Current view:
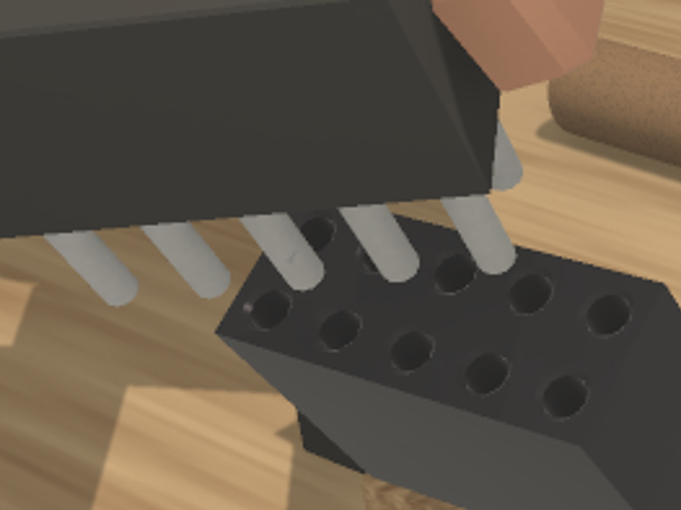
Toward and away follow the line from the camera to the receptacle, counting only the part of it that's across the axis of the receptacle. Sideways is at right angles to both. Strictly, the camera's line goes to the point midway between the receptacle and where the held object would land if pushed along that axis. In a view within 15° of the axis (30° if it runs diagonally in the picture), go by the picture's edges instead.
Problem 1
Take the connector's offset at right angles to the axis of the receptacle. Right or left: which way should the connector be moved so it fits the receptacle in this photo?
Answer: right

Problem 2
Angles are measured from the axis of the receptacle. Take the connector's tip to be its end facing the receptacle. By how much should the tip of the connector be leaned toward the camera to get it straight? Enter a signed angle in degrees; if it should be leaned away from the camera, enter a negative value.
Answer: 5°

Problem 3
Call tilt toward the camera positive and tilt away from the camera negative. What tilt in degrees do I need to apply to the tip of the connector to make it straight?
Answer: +5°

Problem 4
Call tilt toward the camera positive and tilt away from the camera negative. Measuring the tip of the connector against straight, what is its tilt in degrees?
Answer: -5°

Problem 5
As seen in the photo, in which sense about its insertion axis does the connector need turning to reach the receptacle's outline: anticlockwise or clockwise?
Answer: clockwise

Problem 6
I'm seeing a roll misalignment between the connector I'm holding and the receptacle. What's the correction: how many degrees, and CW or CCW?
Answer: 25° CW

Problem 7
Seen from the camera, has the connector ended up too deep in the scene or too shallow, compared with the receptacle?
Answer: Too deep

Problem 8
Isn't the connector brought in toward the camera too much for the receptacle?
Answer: No

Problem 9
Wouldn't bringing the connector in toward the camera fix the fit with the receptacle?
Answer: Yes

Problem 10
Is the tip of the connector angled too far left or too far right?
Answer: Too far left

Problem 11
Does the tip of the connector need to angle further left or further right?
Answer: Further right
